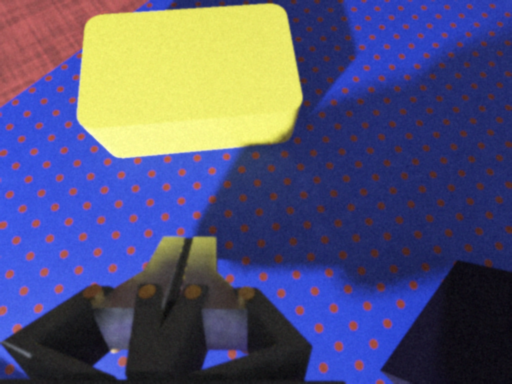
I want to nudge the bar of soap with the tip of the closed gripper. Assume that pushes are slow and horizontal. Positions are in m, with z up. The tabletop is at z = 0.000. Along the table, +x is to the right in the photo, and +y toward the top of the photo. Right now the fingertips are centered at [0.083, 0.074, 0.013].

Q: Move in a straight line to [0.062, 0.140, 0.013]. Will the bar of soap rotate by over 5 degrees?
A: Yes.
